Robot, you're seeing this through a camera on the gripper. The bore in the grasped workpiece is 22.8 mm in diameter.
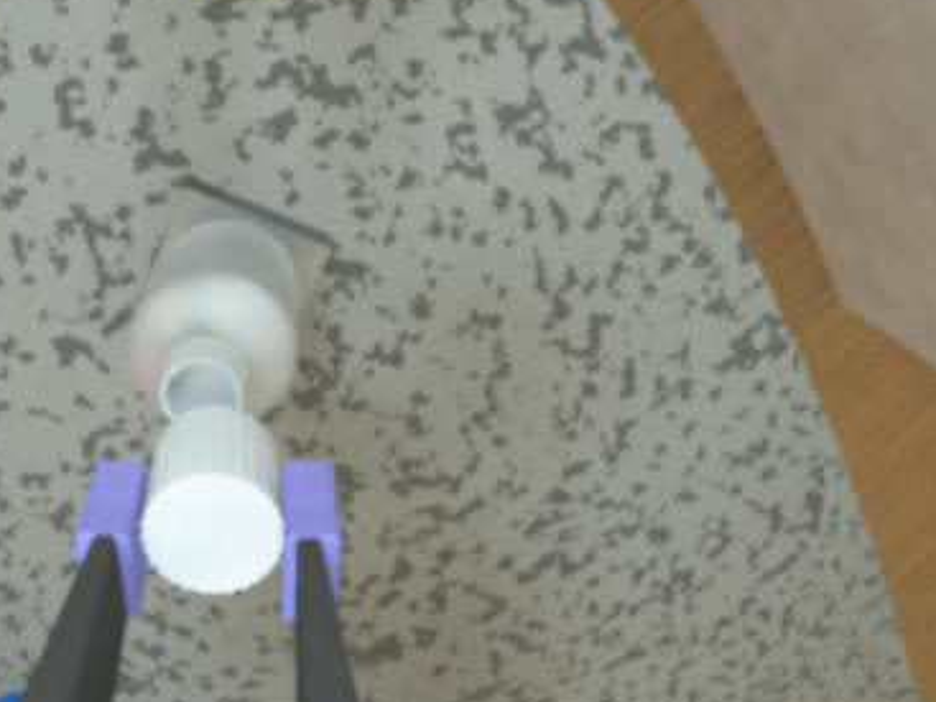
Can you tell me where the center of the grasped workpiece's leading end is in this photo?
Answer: [216, 460]
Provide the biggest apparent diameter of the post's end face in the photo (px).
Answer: 82
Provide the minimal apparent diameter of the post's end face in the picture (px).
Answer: 74
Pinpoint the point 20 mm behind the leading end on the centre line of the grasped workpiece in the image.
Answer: [213, 507]
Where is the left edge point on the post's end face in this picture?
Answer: [160, 388]
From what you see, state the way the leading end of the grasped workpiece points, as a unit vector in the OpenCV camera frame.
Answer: [-0.04, -0.39, 0.92]
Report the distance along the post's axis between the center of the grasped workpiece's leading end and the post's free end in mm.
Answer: 30 mm
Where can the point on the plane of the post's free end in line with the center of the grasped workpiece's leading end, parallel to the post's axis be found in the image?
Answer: [226, 402]
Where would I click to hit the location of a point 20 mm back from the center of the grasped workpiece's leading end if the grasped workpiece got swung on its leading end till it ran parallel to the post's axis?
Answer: [207, 510]
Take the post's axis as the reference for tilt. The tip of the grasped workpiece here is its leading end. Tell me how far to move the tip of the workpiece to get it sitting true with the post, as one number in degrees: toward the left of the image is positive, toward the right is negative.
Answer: -3°
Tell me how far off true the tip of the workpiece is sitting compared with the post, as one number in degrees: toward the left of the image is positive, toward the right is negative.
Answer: 3°
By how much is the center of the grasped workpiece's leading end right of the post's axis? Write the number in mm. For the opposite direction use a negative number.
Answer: +7
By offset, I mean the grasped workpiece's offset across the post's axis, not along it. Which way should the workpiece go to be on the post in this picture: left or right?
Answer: left
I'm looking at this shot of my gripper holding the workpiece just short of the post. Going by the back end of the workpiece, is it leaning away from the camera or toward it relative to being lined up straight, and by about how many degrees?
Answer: Toward the camera, 3°
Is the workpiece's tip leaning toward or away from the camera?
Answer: It's leaning away from the camera.
